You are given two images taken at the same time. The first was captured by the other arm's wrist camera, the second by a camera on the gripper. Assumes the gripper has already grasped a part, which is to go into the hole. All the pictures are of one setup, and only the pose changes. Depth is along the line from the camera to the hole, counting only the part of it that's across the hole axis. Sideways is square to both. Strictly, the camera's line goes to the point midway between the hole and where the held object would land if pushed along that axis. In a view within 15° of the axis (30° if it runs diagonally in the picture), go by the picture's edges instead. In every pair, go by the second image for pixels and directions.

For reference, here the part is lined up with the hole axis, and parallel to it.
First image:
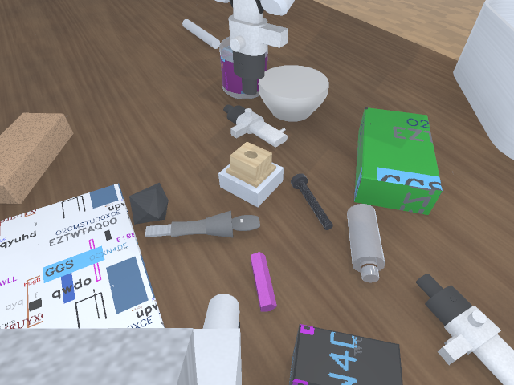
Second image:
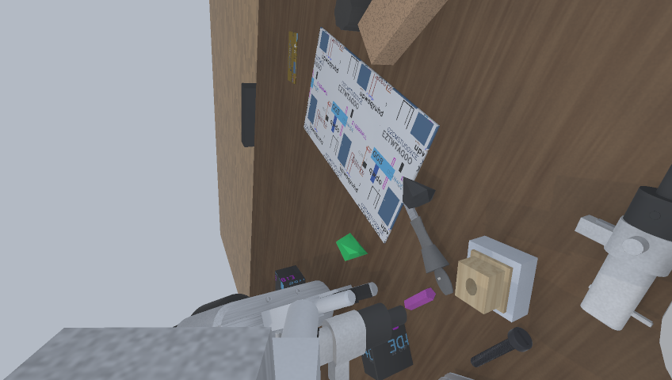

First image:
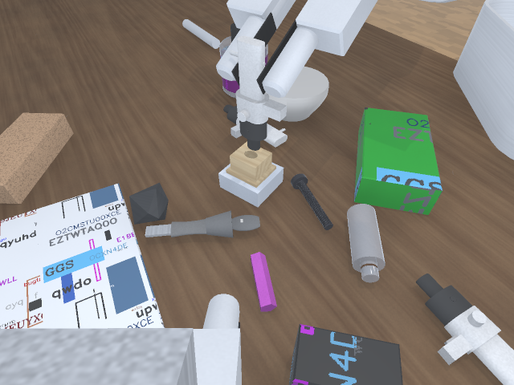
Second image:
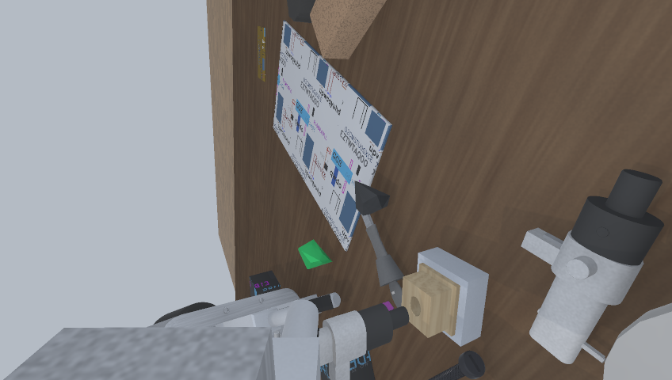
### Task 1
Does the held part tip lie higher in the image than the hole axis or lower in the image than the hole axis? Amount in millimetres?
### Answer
lower, 1.5 mm
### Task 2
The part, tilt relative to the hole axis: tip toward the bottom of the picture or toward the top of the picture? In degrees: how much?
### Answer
down, 0.9 degrees
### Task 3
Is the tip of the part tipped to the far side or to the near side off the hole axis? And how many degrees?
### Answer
near side, 2.0 degrees
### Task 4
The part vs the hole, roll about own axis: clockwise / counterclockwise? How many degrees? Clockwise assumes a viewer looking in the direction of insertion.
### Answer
0.0 degrees
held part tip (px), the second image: [404, 315]
